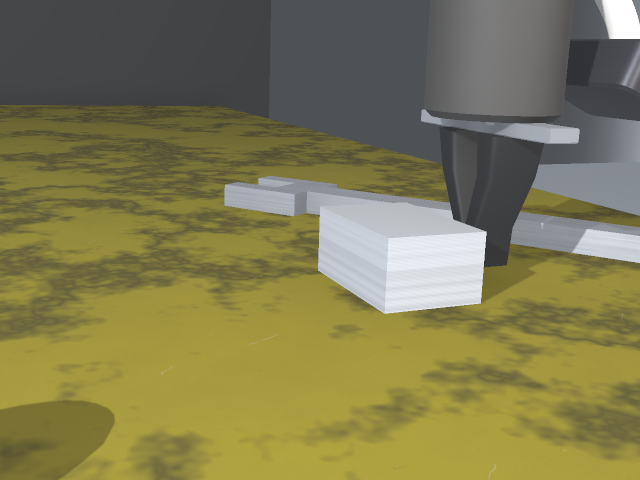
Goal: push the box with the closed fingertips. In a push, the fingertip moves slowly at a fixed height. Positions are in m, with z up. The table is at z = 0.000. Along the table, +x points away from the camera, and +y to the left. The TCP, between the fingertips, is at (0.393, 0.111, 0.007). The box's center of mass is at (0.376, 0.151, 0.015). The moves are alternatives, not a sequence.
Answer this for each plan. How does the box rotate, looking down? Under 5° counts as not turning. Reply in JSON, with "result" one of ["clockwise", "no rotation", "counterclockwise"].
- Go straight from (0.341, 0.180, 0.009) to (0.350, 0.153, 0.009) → {"result": "counterclockwise"}
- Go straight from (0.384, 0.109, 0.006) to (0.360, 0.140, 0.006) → {"result": "clockwise"}
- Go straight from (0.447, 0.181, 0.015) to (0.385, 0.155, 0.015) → {"result": "no rotation"}
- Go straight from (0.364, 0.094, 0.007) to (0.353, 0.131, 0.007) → {"result": "clockwise"}
